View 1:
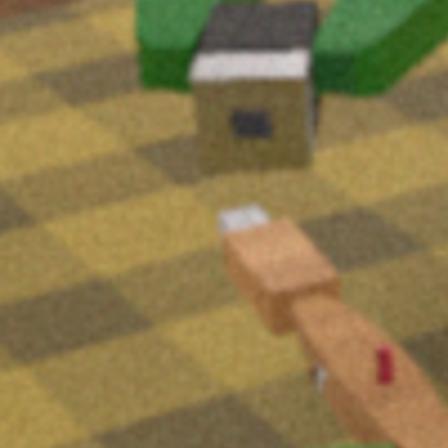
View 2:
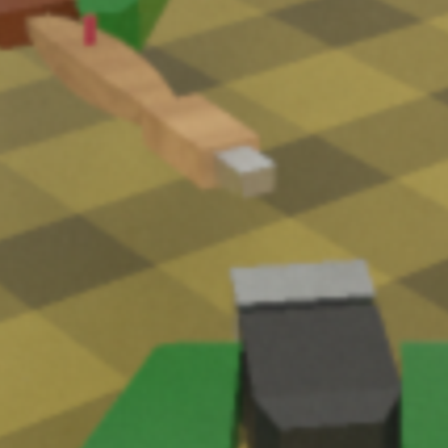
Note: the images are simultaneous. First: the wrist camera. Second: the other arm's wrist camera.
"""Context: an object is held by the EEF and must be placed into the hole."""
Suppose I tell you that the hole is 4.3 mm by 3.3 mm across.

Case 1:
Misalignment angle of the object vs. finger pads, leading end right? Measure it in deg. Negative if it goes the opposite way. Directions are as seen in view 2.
24
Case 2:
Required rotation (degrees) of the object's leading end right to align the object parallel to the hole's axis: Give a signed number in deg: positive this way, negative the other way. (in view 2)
-24
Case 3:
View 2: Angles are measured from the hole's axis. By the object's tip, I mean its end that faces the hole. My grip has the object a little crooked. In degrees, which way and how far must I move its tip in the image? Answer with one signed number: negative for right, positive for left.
24°
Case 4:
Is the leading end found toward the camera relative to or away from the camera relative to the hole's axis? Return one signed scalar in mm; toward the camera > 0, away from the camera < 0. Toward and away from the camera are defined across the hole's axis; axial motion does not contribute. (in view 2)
1.3
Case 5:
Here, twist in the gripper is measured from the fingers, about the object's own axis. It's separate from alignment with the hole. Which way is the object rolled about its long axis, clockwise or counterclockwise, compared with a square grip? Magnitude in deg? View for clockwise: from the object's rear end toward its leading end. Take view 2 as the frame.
0°
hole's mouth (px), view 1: (251, 124)
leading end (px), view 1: (238, 223)
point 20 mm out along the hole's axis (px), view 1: (233, 206)
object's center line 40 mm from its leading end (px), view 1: (397, 417)
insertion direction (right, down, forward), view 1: [0.00, -0.51, 0.86]
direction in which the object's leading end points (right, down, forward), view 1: [-0.41, -0.47, 0.78]
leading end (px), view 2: (258, 181)
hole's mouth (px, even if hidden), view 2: (299, 318)
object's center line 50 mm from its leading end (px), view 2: (46, 30)
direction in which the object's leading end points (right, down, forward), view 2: [0.53, 0.41, -0.74]
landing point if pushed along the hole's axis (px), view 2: (286, 307)
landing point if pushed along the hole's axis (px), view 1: (261, 114)
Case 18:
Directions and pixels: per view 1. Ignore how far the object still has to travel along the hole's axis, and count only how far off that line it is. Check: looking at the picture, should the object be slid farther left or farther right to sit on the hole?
Farther left
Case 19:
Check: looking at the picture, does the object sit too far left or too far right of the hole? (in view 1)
Too far right
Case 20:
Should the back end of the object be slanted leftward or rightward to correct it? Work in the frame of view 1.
It should be slanted leftward.
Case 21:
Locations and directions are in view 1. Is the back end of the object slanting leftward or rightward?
It slants rightward.
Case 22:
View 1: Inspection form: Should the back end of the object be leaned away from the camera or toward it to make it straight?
The back end should be leaned 6° away from the camera.
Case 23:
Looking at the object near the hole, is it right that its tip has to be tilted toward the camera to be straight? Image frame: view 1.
Yes
